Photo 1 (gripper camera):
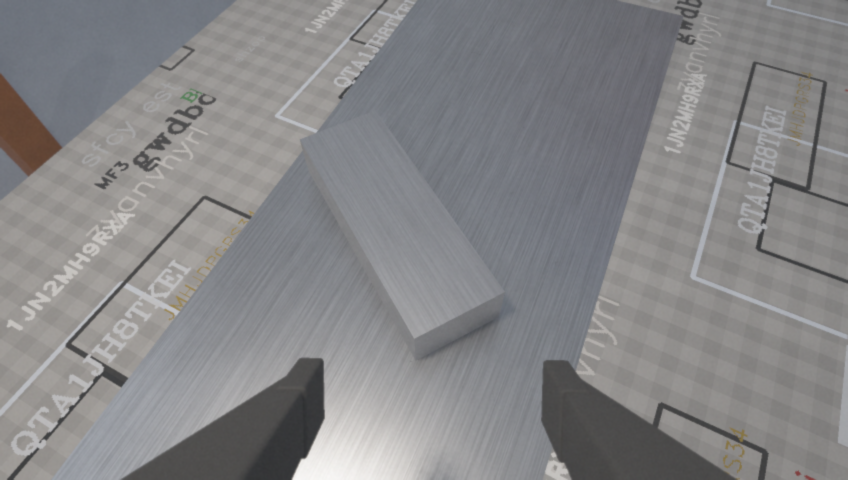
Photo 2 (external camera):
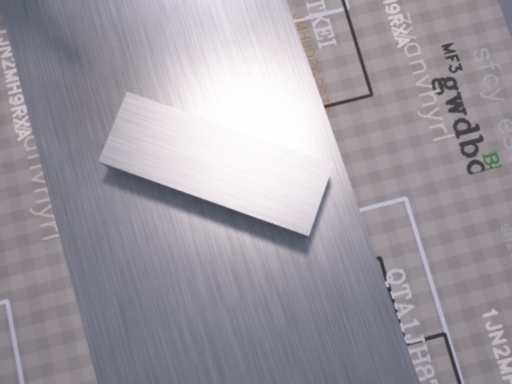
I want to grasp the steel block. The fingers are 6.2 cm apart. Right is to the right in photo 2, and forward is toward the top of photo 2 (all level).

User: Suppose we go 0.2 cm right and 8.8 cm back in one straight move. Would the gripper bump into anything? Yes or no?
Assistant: No
